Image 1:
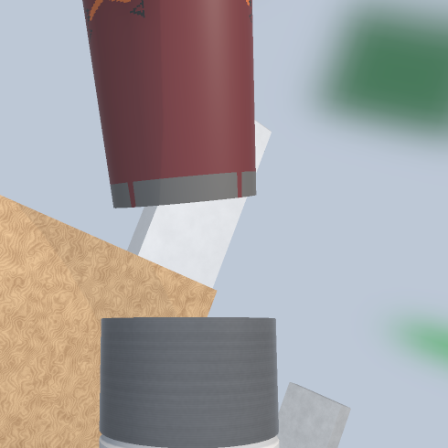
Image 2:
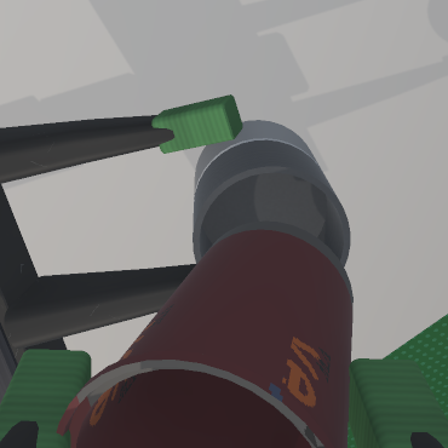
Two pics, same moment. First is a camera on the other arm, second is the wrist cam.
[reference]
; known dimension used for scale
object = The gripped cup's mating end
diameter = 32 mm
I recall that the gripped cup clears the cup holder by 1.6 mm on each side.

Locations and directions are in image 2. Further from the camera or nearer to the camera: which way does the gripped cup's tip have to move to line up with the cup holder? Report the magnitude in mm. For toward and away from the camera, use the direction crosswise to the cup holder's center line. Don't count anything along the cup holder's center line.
Further, 1 mm
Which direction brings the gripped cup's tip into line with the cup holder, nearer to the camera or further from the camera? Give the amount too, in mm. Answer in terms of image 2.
Further, 1 mm
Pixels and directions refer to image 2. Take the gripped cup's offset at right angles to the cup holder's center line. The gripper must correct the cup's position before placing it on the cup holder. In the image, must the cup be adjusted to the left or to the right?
To the right
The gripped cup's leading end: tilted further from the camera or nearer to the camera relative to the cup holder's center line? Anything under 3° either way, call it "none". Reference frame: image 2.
Further
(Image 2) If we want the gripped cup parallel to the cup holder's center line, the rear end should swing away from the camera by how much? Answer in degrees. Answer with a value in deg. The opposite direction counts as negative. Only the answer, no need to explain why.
+4.2
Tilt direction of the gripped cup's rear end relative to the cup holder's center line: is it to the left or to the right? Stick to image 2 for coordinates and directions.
Left
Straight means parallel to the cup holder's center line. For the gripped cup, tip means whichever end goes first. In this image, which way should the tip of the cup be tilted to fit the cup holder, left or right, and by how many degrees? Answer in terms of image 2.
Left, 15.8 degrees
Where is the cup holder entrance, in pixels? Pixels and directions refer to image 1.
(187, 318)
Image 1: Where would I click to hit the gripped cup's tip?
(184, 201)
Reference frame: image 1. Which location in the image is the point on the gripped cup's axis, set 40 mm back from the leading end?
(168, 13)
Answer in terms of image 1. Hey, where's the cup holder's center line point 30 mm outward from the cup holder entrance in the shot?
(187, 187)
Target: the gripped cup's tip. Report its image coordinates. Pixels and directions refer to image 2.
(273, 295)
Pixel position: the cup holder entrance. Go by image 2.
(271, 241)
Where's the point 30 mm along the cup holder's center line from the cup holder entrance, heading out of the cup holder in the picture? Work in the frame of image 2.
(287, 304)
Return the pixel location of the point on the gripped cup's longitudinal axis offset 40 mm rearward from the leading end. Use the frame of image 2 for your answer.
(225, 421)
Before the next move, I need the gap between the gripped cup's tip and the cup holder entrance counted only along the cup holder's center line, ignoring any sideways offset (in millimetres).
26 mm
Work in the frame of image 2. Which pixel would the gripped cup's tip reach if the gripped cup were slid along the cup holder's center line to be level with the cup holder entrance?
(261, 241)
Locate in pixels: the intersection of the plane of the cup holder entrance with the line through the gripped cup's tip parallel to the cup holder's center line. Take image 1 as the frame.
(184, 318)
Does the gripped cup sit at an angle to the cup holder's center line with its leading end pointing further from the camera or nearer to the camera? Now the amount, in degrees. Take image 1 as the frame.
Further, 15.7°
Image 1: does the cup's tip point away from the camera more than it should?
yes
